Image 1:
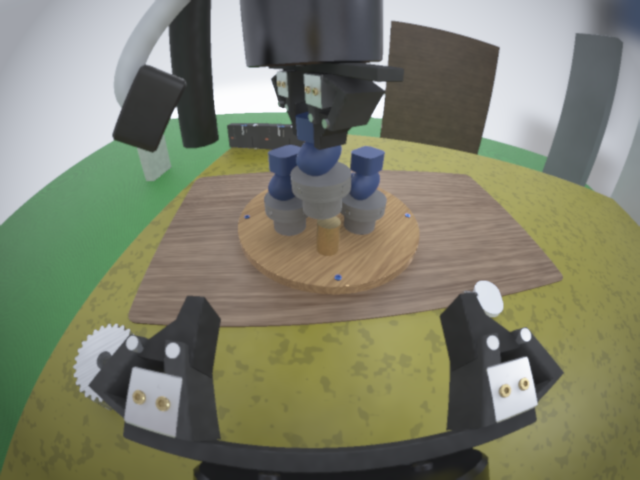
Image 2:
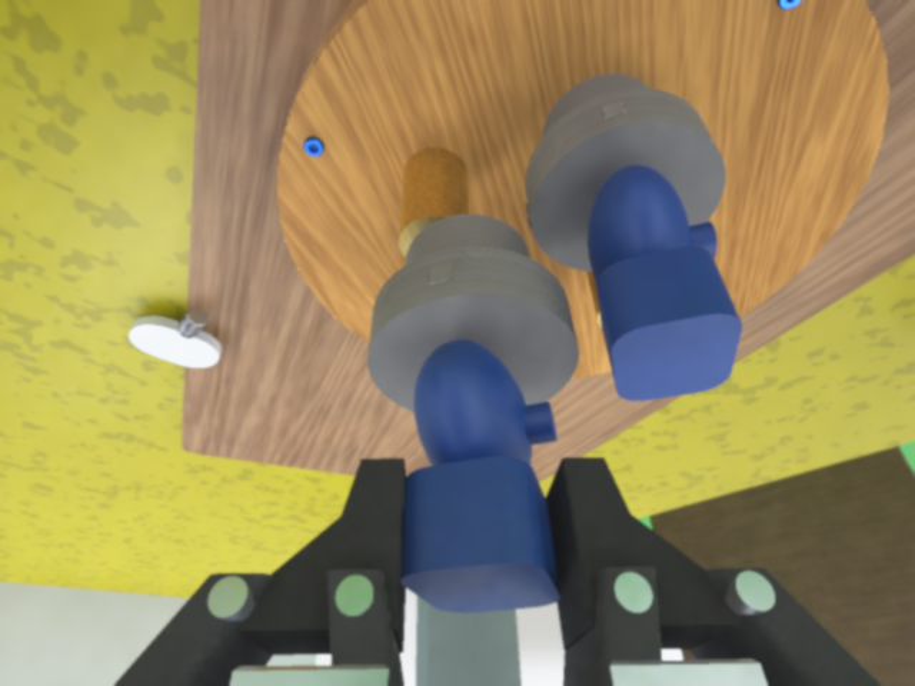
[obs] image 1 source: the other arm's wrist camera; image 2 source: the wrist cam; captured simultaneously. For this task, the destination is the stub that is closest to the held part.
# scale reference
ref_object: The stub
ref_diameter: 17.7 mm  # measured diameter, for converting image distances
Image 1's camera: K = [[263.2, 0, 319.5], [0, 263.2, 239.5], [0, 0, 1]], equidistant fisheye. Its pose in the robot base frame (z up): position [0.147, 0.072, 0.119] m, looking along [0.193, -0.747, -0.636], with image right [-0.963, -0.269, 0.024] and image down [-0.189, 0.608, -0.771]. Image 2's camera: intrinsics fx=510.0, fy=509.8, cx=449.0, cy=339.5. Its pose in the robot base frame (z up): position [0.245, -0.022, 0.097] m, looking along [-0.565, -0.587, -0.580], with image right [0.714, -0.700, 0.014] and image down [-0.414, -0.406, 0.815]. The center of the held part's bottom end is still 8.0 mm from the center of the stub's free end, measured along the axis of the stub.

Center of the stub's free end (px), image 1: (328, 221)
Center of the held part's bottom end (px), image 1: (322, 208)
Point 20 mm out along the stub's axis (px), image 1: (330, 198)
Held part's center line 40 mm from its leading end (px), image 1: (320, 158)
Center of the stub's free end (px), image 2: (435, 244)
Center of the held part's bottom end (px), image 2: (467, 263)
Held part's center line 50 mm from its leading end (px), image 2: (477, 461)
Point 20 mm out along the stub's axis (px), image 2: (434, 308)
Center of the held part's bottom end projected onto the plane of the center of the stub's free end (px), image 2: (466, 239)
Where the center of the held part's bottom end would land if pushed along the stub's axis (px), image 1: (322, 217)
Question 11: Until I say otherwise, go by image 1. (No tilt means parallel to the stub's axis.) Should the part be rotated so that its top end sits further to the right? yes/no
yes
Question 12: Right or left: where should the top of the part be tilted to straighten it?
right
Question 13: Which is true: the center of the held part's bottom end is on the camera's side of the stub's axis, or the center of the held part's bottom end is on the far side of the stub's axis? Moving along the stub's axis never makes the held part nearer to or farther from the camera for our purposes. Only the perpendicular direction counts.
Far side
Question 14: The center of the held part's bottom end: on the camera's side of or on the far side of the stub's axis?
Far side
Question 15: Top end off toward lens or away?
toward
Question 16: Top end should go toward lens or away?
away
